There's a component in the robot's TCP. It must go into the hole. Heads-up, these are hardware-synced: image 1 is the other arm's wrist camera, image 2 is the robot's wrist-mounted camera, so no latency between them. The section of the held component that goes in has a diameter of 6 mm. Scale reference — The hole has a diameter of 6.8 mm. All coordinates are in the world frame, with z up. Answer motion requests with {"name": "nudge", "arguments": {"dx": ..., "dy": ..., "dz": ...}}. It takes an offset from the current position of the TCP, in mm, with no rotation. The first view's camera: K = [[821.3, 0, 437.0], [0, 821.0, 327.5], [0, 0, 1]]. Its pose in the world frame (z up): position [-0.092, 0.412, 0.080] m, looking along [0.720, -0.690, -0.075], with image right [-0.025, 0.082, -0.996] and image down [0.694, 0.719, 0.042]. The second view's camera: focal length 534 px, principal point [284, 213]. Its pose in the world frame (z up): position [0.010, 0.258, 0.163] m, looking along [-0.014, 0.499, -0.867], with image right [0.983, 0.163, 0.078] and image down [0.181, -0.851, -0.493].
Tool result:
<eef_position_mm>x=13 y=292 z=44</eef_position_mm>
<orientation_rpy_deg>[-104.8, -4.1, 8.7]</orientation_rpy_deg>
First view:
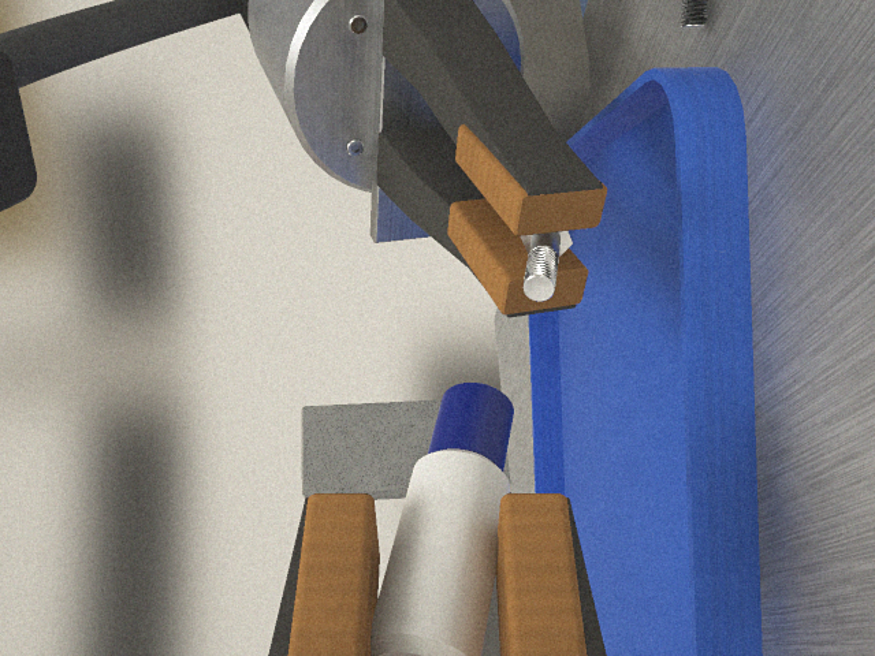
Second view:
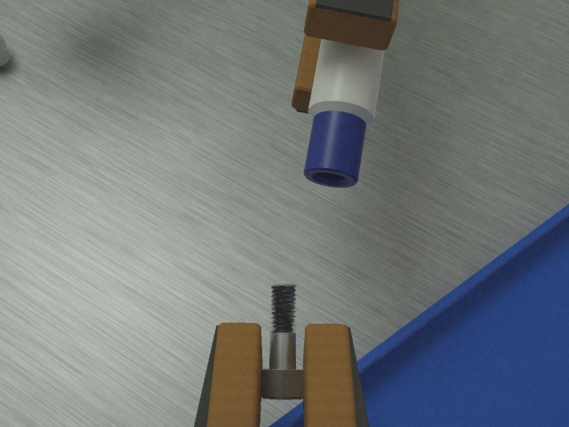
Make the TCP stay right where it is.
{"name": "nudge", "arguments": {"dx": 0, "dy": 0, "dz": 0}}
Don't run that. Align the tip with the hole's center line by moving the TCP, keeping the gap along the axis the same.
{"name": "nudge", "arguments": {"dx": 6, "dy": -2, "dz": 6}}
